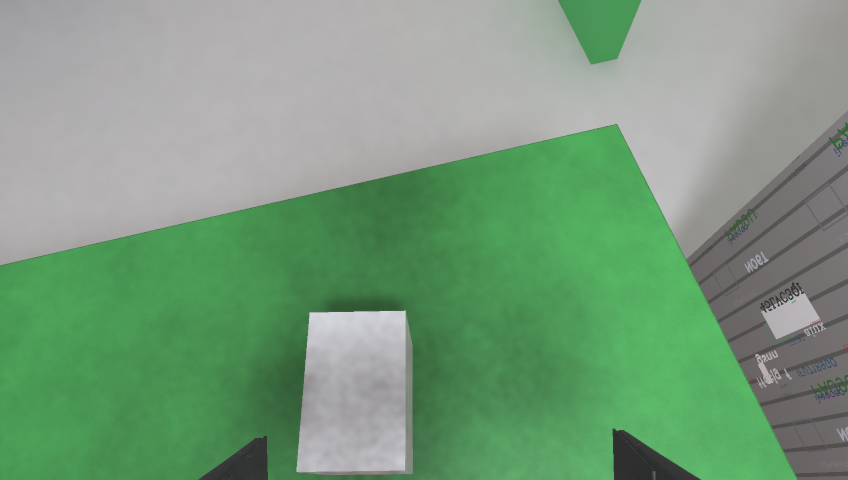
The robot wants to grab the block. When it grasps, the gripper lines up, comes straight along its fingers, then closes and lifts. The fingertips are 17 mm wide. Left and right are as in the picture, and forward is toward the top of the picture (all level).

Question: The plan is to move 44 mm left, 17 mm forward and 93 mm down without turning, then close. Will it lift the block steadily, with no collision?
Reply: No.

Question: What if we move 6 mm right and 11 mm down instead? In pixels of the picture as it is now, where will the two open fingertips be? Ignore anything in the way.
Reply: (298, 466) and (621, 460)

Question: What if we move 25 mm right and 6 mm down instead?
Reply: (358, 466) and (694, 459)

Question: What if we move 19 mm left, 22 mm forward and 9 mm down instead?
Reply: (224, 391) and (533, 384)

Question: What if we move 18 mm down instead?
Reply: (284, 467) and (596, 461)
